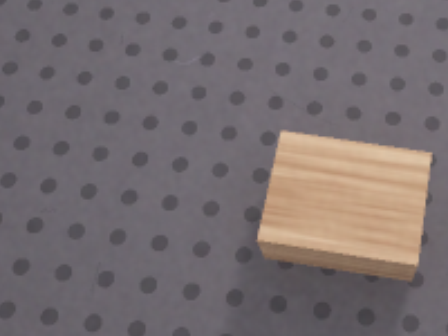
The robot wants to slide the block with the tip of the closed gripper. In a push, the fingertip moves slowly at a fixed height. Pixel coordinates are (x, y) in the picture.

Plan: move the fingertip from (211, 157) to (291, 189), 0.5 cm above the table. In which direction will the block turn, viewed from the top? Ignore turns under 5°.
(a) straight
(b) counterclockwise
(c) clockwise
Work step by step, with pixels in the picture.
In the picture, it goes mostly right.
The center of mass is at (346, 206).
The push's line passes through the center of mass.
Pushing right, through the center of mass, slides it with almost no turn.
Answer: a
